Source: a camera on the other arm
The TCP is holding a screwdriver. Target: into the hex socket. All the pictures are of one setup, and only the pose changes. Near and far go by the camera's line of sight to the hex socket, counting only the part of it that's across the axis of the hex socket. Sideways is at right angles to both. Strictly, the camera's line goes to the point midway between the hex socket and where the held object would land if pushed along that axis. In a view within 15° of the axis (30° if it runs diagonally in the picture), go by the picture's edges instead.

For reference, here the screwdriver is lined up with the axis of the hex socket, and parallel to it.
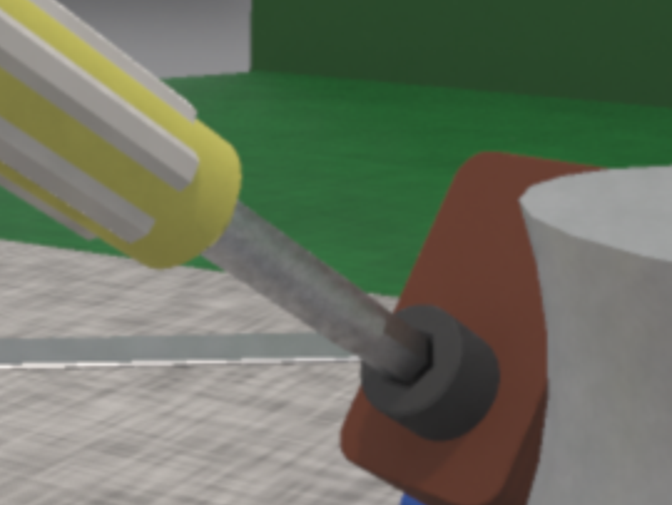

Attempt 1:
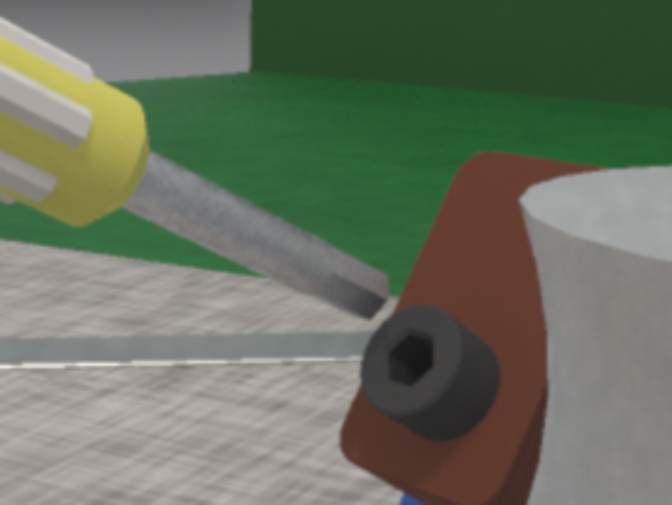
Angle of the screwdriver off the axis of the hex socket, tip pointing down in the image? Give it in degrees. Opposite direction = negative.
-7.1

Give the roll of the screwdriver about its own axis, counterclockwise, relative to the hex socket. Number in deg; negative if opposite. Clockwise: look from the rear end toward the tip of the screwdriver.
0.0

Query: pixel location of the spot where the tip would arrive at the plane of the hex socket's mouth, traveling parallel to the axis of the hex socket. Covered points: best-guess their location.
(389, 309)

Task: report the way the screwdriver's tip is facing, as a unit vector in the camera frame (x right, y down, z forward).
[0.76, 0.39, 0.53]
